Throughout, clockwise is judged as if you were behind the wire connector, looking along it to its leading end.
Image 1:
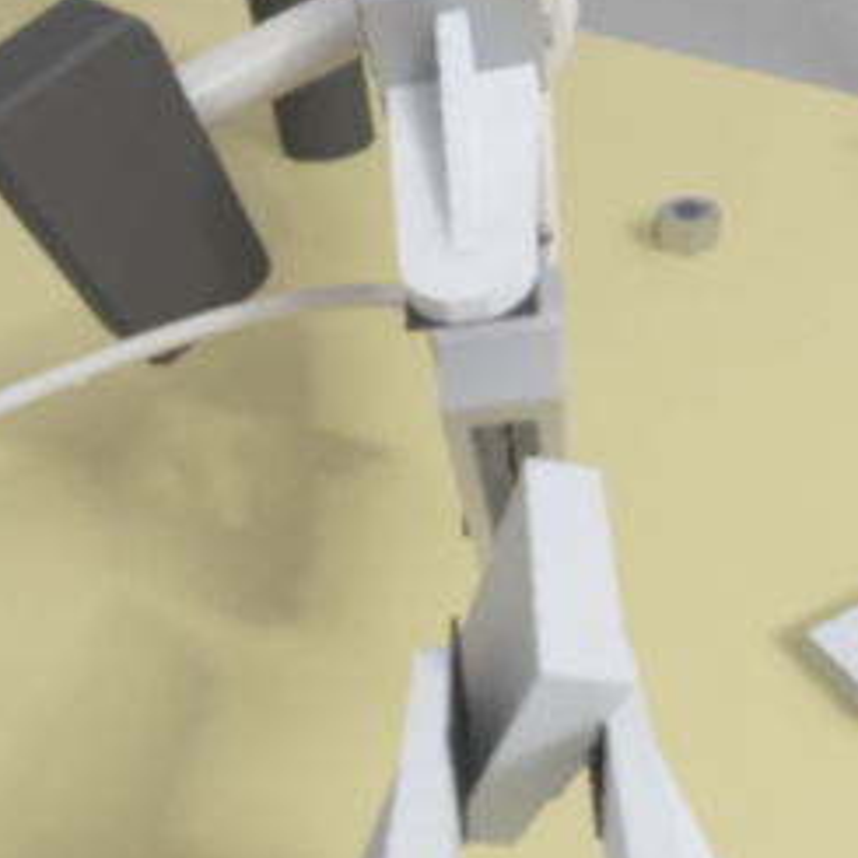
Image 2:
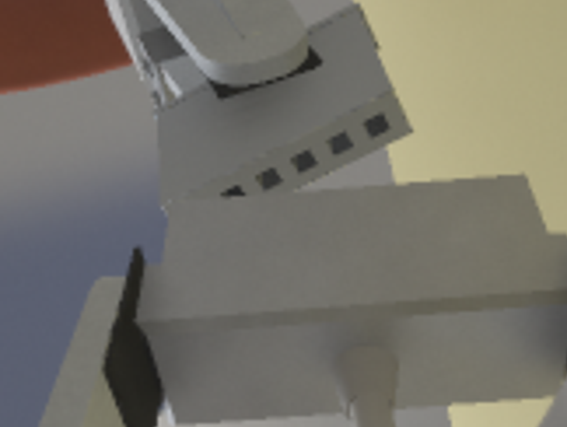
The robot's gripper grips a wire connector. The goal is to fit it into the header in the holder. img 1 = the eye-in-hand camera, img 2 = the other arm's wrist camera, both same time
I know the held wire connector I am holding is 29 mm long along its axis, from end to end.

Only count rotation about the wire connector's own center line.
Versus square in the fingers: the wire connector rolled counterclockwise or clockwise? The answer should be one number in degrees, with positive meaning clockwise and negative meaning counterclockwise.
18
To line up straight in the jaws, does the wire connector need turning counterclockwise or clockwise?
Counterclockwise
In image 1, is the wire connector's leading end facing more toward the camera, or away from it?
Away
